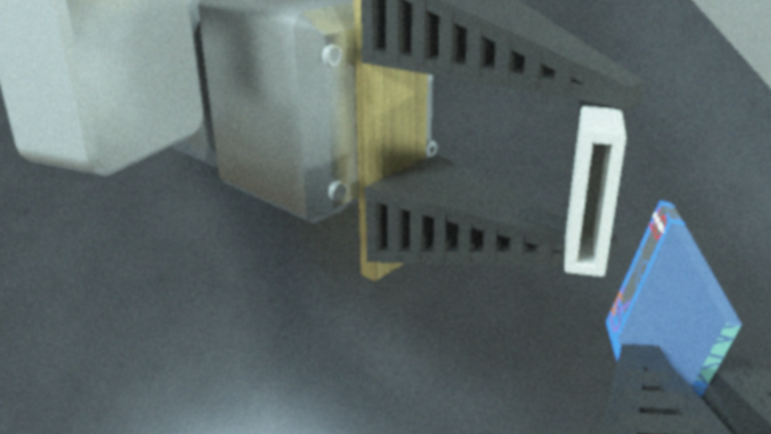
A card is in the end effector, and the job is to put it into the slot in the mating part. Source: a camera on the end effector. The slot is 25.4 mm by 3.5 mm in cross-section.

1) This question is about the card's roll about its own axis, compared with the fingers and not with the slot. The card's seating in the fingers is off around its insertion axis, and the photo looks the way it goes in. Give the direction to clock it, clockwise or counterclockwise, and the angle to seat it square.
counterclockwise, 13°

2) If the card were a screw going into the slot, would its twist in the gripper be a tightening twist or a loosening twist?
It would be a tightening twist of 13 degrees.

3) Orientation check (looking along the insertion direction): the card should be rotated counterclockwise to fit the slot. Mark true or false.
True

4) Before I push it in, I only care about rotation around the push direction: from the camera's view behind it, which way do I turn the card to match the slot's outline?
Counterclockwise

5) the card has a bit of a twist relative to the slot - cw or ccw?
cw

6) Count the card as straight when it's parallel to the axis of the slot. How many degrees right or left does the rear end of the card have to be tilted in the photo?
8° left.

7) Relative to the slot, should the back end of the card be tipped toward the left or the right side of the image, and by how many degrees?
Toward the left side, 8 degrees

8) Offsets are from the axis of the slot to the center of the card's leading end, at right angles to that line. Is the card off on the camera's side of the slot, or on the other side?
the other side

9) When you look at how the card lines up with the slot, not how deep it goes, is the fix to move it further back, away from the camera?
No

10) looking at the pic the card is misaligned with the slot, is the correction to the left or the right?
to the left
